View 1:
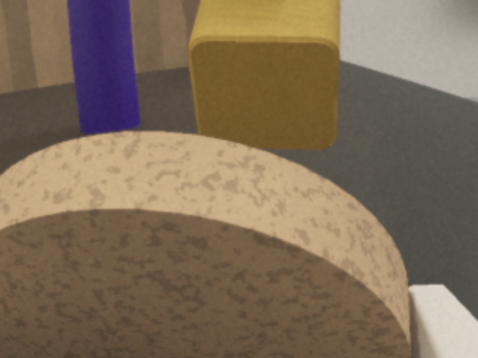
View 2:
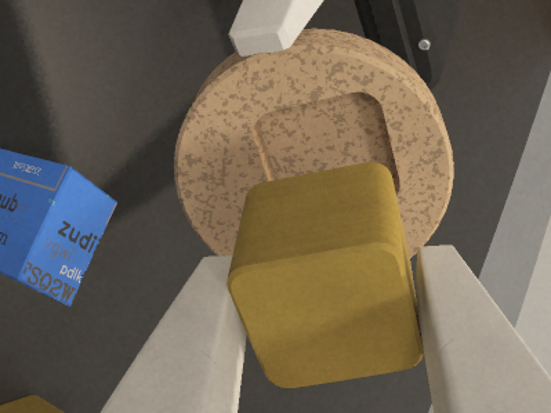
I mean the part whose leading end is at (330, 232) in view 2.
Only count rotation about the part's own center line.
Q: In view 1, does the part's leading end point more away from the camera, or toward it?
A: Toward
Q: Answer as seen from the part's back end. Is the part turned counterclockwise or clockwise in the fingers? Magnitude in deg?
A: Counterclockwise, 10 degrees
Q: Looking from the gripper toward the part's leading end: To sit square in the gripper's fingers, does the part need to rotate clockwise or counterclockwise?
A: Clockwise
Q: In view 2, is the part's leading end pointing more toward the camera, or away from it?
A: Away
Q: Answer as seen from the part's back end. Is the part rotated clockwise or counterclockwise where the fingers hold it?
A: Counterclockwise
